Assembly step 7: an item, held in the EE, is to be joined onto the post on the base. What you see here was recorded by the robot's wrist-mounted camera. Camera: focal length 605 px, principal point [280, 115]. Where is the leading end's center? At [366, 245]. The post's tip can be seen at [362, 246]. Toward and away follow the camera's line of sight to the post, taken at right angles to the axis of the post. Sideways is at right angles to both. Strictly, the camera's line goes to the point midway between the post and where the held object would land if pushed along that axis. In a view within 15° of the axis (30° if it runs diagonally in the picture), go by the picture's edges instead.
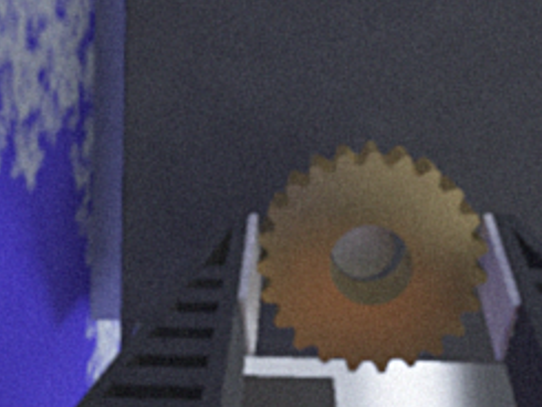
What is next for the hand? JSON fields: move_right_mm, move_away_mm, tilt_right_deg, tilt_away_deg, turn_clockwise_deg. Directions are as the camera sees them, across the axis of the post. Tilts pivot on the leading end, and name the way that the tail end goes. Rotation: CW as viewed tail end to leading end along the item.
{"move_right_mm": -0.8, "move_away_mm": 0.5, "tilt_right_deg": 5, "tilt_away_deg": -1, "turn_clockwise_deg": 0}
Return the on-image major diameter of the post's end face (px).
63 px
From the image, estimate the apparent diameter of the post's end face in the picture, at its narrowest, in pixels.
62 px
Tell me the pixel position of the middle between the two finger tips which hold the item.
[367, 242]
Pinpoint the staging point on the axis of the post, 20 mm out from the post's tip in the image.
[381, 284]
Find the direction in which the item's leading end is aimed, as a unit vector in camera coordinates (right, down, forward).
[0.07, -0.12, 0.99]
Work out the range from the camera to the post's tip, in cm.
11.6 cm
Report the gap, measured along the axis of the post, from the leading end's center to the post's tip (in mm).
1.9 mm
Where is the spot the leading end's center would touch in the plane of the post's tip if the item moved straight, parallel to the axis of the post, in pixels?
[365, 242]
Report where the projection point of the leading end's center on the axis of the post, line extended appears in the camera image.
[363, 249]
